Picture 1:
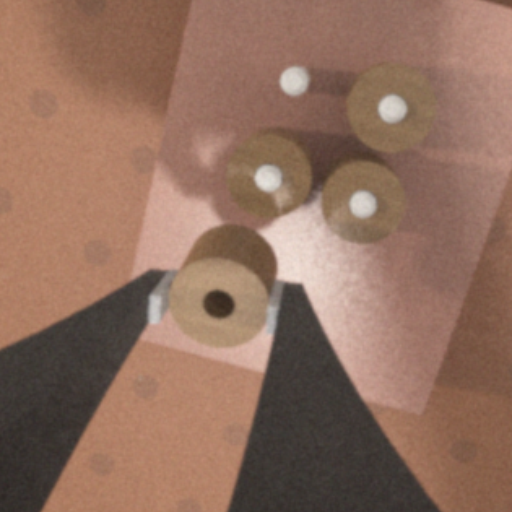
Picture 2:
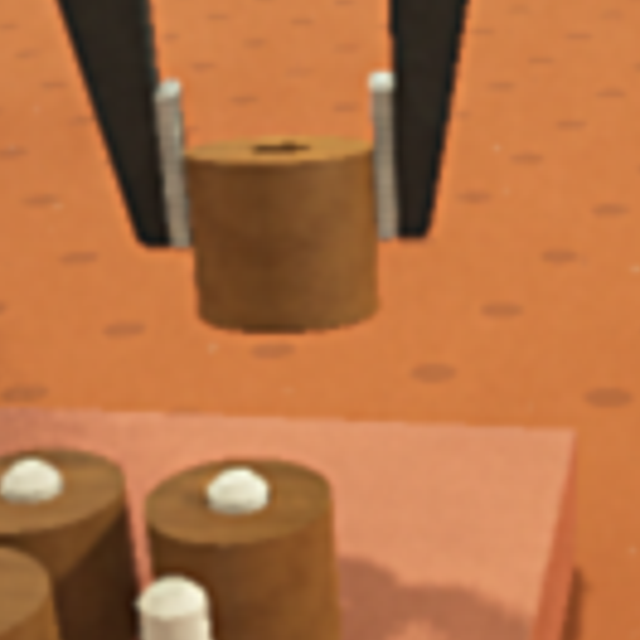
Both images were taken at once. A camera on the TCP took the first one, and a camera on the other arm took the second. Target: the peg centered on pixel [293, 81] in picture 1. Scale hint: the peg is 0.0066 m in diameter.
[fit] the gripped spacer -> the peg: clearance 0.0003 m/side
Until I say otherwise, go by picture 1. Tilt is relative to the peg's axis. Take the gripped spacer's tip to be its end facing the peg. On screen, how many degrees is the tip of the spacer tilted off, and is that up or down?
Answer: 7.5°, up
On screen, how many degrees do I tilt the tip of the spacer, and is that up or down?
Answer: 7.5°, down
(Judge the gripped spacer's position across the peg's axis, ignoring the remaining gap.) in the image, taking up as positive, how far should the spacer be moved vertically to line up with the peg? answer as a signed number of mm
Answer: +43 mm
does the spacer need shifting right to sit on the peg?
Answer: yes
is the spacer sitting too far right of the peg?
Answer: no
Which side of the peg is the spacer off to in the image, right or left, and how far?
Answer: Left, 14 mm
